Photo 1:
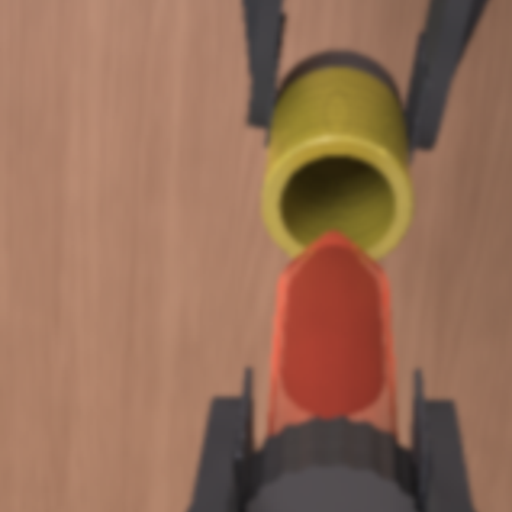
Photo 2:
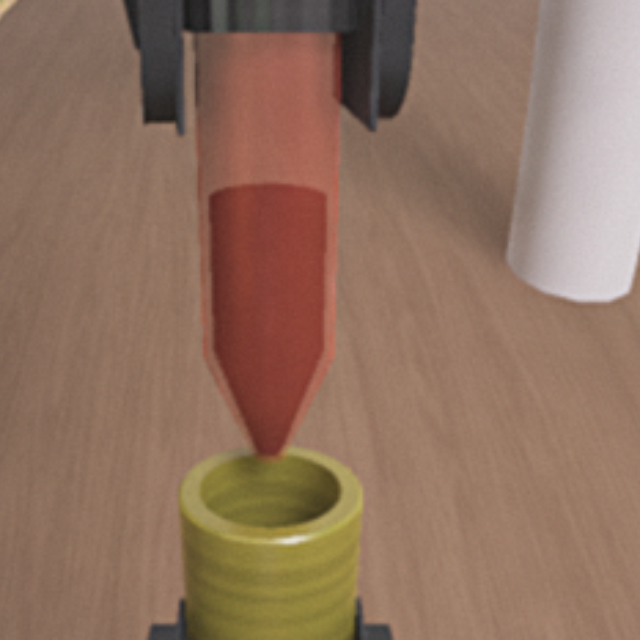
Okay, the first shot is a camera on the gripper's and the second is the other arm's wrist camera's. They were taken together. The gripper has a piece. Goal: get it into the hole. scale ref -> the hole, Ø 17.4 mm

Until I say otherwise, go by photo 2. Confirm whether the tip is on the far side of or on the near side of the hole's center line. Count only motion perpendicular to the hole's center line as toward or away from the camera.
far side
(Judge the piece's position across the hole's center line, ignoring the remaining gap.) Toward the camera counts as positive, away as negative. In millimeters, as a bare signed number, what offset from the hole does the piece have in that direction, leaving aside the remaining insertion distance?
-5.0
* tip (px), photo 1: x=334, y=241
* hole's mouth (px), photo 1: x=337, y=206
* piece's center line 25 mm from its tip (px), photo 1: x=333, y=340
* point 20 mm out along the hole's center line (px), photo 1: x=337, y=279
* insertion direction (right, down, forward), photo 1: [0.01, -0.55, 0.83]
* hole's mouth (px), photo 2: x=270, y=488
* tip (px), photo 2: x=268, y=455
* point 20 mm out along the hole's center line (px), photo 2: x=270, y=335
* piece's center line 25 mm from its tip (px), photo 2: x=268, y=263
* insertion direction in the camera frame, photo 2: [0.00, 0.82, 0.58]
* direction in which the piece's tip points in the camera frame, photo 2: [0.00, 0.82, 0.58]
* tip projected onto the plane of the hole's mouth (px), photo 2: x=268, y=467
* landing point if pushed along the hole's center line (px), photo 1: x=334, y=235
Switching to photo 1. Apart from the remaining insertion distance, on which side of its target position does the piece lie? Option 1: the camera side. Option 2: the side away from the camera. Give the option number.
2
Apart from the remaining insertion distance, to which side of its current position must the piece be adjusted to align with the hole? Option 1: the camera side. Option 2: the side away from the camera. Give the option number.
1
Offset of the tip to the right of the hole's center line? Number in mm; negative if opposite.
-0.5
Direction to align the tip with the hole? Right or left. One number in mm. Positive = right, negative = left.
0.5
